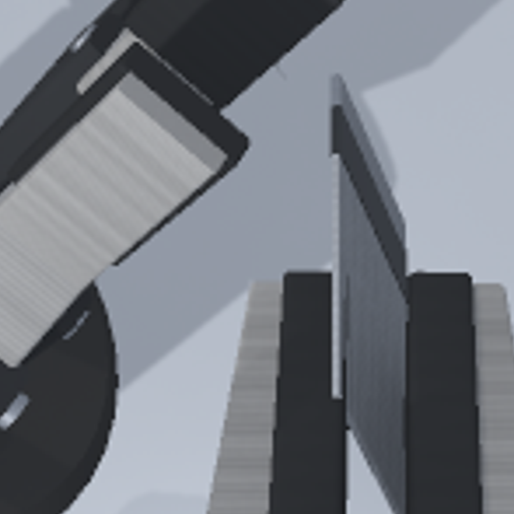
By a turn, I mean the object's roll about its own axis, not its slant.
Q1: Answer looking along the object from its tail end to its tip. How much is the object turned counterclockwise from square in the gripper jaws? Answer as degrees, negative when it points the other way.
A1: 19
